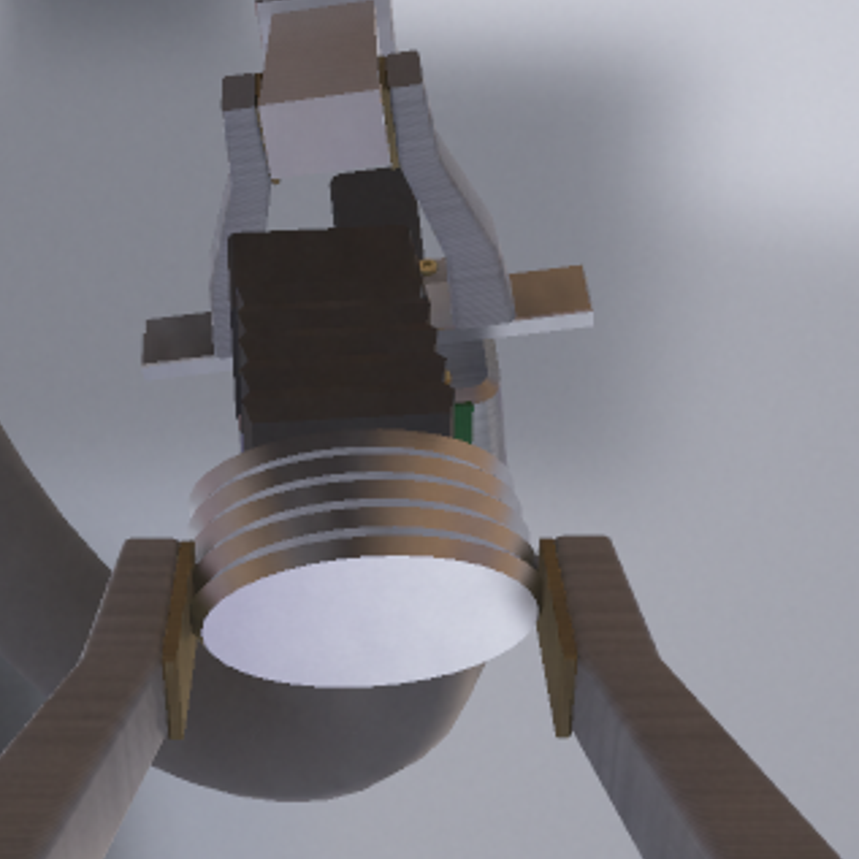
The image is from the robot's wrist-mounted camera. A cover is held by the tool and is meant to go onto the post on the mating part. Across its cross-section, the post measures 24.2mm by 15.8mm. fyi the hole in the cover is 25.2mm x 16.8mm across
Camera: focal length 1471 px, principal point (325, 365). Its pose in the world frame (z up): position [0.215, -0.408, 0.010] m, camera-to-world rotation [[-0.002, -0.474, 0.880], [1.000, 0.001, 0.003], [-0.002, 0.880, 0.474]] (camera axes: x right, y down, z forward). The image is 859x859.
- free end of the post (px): (324, 135)

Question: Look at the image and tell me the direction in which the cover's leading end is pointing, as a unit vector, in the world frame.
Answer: [1.00, -0.07, -0.06]
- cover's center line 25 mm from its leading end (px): (332, 367)
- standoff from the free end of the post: 67.4 mm
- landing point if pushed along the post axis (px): (324, 135)

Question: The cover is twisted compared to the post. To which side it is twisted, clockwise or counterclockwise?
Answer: Clockwise
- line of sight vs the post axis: 21 degrees
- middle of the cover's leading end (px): (319, 285)

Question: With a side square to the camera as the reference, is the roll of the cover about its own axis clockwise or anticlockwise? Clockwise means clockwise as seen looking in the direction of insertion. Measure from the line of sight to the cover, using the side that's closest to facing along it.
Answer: clockwise

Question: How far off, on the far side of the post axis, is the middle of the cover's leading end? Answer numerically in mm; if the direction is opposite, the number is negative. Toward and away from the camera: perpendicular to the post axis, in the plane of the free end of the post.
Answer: 0.0

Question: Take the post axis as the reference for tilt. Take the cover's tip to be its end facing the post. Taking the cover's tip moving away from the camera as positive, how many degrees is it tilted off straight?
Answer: -2°

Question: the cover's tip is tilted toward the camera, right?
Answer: yes

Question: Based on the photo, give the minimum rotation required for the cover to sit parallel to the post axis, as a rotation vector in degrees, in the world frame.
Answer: [0, -2, 5]

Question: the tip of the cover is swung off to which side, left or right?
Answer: left

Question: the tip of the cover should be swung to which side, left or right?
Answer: right

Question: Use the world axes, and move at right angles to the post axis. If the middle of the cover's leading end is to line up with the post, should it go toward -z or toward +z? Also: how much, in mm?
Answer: 0.0 mm
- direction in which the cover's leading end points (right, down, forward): [-0.08, -0.53, 0.85]

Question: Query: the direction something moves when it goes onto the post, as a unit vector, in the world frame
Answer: [1.00, 0.01, -0.02]
